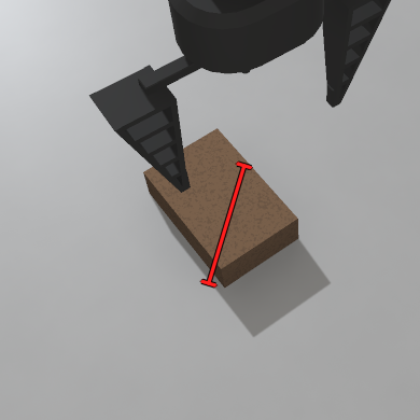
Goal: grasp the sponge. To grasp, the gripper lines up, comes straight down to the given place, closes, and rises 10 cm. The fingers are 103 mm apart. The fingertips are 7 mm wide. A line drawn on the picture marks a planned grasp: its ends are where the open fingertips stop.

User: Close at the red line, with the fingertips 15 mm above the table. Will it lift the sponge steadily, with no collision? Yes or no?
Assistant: No
